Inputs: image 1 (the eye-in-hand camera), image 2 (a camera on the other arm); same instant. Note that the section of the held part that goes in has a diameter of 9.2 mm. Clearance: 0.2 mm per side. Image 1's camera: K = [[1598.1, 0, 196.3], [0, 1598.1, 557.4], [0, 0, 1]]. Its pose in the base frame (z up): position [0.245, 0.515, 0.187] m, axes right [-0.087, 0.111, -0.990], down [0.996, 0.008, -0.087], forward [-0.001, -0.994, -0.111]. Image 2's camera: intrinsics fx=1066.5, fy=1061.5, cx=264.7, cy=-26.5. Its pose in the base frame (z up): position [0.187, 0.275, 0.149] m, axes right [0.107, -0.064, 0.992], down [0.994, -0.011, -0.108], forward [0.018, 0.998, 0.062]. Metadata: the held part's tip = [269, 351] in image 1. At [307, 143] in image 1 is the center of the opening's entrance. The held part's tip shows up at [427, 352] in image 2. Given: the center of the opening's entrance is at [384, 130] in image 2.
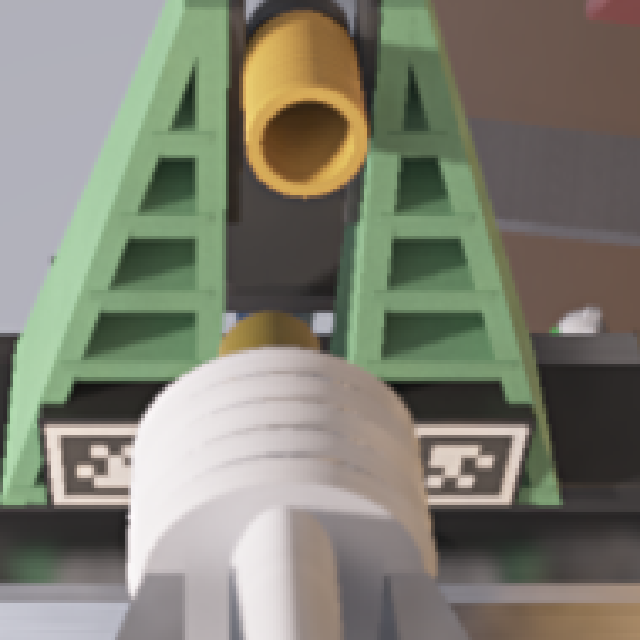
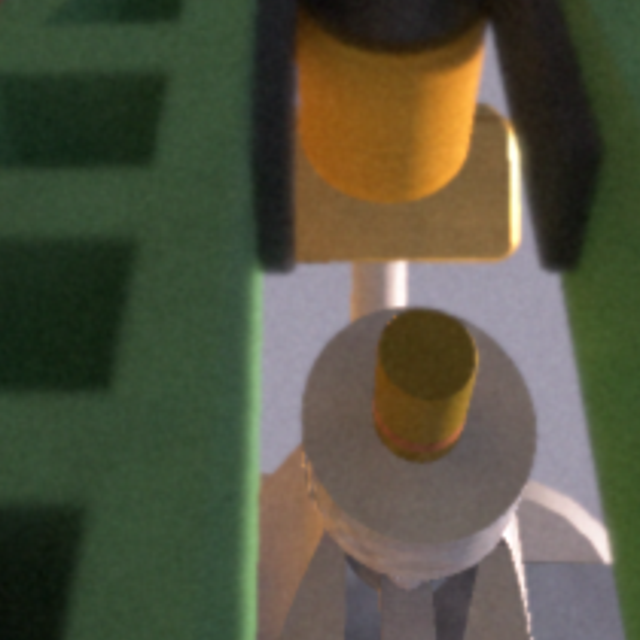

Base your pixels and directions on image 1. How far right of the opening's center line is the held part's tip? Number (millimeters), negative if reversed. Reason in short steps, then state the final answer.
Tip at [269, 351], opening at [307, 143]
Gap along the axis ≈ 29.3 mm
Pushed straight in, it lands at [260, 182]
Its miss has a component of 49.9 px left
Scale that way ≈ 9.72 px/mm
Offset = 49.9 / 9.72 = 5.1 mm
Answer: -5.1

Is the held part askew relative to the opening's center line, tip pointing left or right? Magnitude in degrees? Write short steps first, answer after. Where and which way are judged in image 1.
Tip at [269, 351]
30 mm back along its center line: [282, 583]
If it were straight, that would be at [282, 583]
The difference has a component of 0.0 px right
At about 12.95 px/mm, that's 0.0 / 12.95 = 0.0 mm
Its rear end leans asin(0.0 / 30) = 0° that way
Answer: 0°

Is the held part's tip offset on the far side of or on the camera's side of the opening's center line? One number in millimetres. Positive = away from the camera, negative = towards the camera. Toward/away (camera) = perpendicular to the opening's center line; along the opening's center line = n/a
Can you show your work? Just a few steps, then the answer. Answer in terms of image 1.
Tip at [269, 351], opening at [307, 143]
Gap along the axis ≈ 29.3 mm
Pushed straight in, it lands at [260, 182]
Its miss has a component of 35.2 px away from the camera
Scale that way ≈ 8.64 px/mm
Offset = 35.2 / 8.64 = 4.1 mm
Answer: 4.1

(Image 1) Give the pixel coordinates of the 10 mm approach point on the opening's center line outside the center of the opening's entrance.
[312, 194]

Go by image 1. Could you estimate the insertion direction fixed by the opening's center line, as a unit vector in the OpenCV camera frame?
[0.00, -0.69, 0.72]

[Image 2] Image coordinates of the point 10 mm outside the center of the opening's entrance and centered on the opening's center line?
[380, 199]

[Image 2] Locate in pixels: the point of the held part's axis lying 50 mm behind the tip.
[402, 516]

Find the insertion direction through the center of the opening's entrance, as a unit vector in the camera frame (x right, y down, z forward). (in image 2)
[-0.05, -0.68, -0.74]

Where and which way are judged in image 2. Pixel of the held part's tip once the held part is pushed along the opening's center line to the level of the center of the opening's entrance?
[453, 183]

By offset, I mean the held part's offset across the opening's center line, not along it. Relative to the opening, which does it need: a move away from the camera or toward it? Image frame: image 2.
away
